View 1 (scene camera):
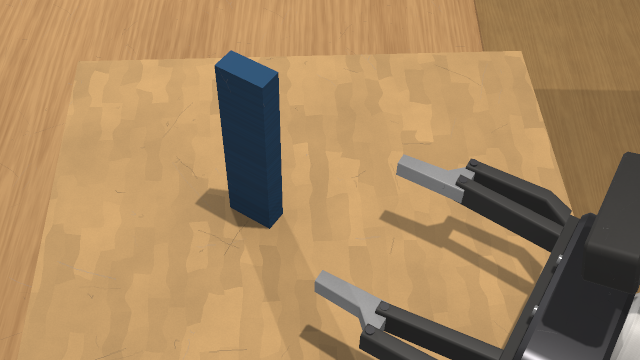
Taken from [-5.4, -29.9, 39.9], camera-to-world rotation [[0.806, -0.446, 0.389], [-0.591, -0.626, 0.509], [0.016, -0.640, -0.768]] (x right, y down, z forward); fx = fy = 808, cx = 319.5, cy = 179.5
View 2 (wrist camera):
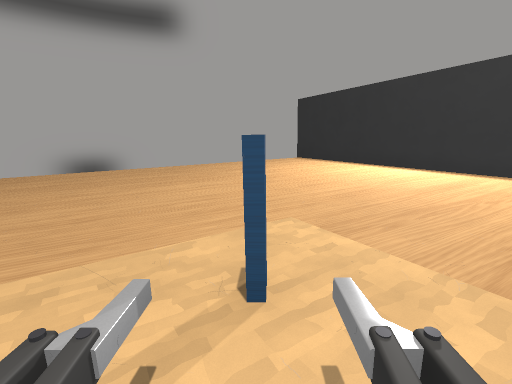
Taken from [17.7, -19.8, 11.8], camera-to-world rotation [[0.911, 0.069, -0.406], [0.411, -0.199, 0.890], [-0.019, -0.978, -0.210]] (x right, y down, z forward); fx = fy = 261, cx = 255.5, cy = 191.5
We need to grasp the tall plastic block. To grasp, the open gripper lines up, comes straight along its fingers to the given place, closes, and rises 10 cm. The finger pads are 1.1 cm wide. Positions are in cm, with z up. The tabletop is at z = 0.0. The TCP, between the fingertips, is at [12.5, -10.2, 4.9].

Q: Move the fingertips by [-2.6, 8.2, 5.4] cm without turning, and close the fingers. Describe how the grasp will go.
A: It's held firmly, and lifts cleanly.
